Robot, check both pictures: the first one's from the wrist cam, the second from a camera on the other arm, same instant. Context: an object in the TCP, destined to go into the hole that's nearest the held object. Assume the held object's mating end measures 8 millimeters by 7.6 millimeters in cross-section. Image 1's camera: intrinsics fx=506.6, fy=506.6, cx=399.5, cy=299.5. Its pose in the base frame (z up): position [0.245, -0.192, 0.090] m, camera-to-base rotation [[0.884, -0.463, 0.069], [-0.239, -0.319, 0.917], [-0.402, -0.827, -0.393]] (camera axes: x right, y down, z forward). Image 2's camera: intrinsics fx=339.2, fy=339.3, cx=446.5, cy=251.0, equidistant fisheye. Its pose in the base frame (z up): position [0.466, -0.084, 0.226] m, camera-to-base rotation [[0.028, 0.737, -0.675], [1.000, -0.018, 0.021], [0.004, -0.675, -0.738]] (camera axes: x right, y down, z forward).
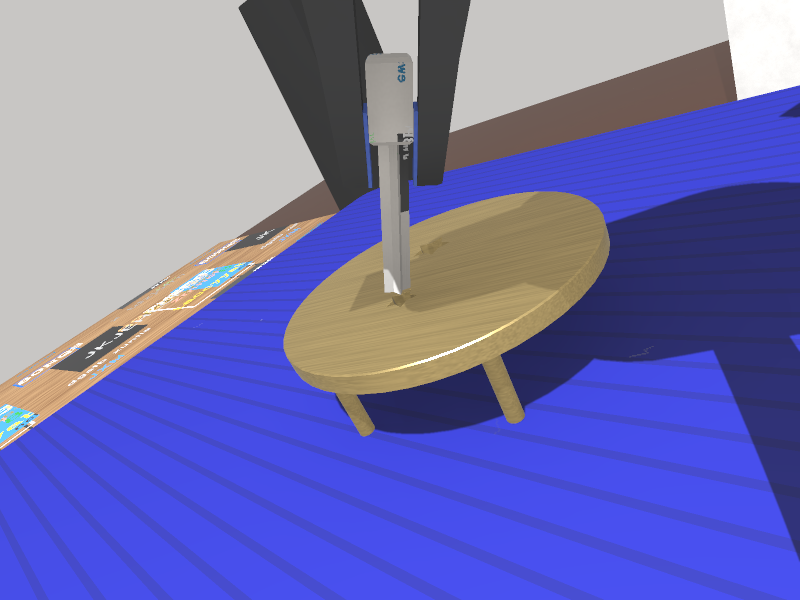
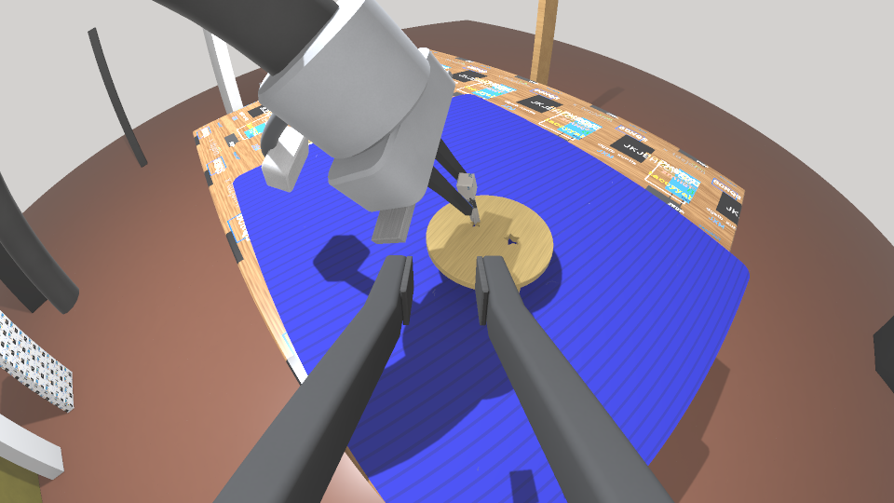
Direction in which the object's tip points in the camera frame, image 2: [0.19, 0.37, 0.91]
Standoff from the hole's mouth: 3.7 mm
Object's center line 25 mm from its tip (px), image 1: [393, 208]
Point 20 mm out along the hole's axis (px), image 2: [476, 205]
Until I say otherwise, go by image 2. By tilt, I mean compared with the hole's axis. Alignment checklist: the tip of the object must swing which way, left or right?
left
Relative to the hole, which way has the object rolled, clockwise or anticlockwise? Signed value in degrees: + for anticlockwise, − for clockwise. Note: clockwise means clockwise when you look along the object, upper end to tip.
20
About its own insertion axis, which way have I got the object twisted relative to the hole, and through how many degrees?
Counterclockwise, through 20 degrees.
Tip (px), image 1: [396, 288]
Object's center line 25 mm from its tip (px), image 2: [472, 205]
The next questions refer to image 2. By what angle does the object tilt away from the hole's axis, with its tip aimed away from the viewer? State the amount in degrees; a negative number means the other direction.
22
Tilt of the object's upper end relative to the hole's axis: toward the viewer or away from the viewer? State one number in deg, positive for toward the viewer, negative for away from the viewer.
22
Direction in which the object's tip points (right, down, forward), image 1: [0.02, 0.85, 0.52]
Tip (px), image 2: [475, 220]
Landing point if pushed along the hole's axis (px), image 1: [401, 298]
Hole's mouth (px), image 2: [475, 223]
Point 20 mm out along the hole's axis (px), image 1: [372, 240]
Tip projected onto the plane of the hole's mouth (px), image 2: [475, 223]
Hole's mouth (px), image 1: [401, 298]
